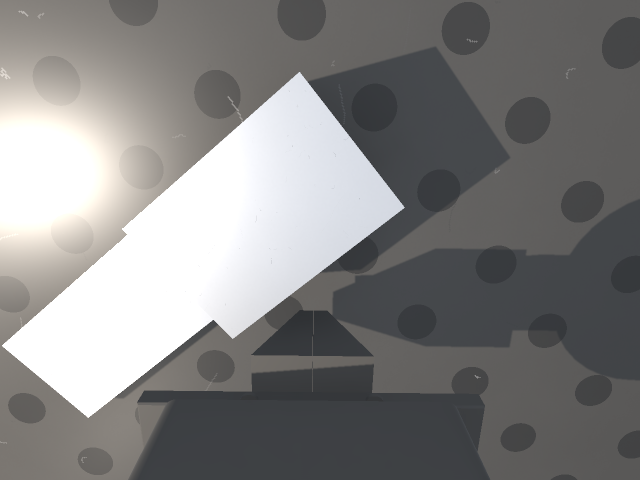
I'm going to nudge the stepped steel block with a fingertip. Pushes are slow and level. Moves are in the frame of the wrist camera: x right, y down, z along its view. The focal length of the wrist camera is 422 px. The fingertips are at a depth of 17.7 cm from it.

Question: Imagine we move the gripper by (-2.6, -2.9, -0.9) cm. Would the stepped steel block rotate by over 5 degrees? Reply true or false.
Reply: false
